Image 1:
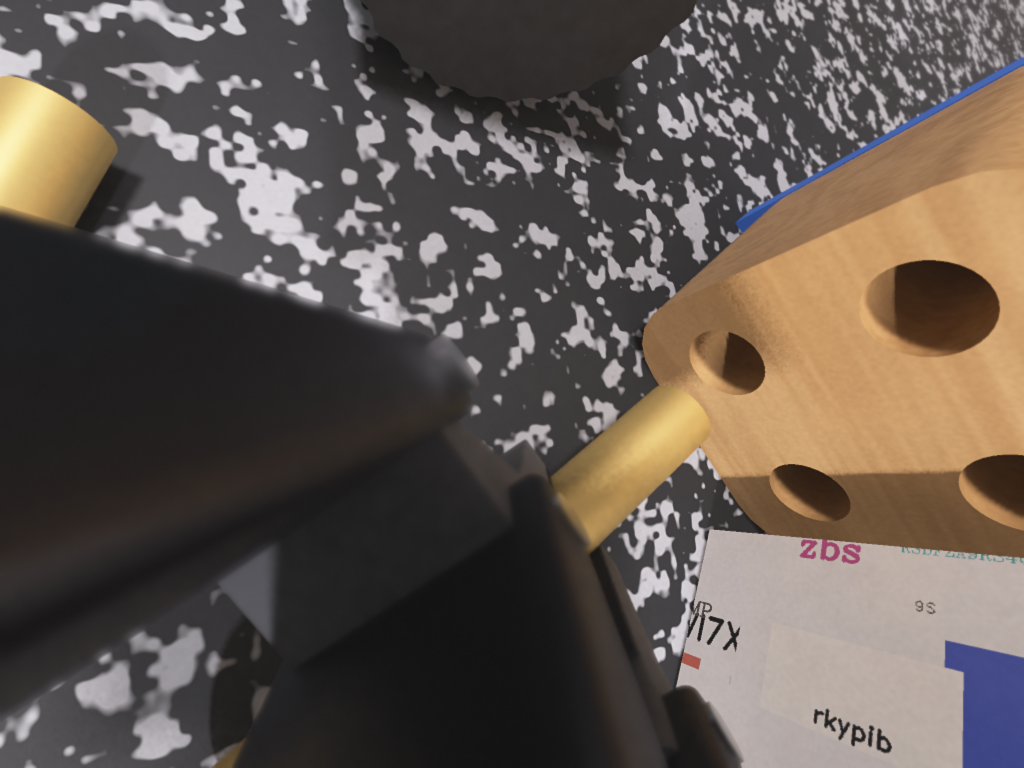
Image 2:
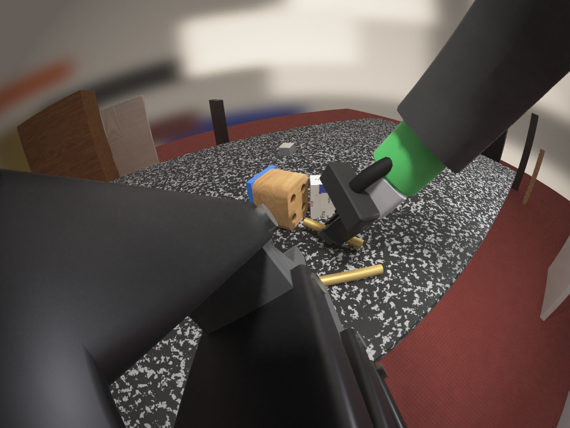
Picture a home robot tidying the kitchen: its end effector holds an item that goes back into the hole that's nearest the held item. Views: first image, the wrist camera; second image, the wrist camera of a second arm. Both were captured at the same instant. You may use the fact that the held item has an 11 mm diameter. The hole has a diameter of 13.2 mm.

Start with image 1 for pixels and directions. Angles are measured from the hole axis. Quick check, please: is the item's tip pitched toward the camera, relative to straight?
Yes

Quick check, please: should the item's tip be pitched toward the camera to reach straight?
No

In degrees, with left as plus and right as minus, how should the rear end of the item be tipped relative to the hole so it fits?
-5°
